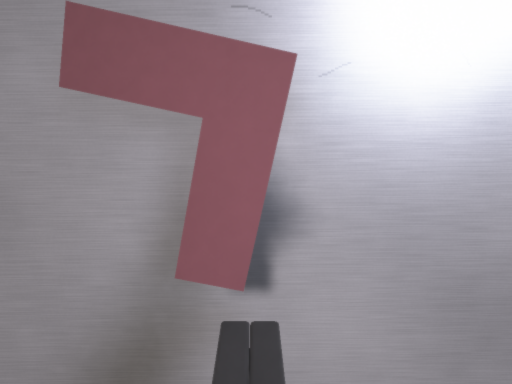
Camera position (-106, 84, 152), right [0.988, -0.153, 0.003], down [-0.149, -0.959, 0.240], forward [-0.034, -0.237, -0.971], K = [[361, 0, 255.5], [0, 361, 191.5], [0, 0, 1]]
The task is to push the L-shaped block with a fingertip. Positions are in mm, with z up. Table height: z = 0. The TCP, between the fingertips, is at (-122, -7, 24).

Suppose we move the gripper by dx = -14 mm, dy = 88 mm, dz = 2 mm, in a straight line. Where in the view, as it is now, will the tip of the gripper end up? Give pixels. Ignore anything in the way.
(169, 125)

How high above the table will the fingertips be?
27 mm

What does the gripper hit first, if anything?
The L-shaped block
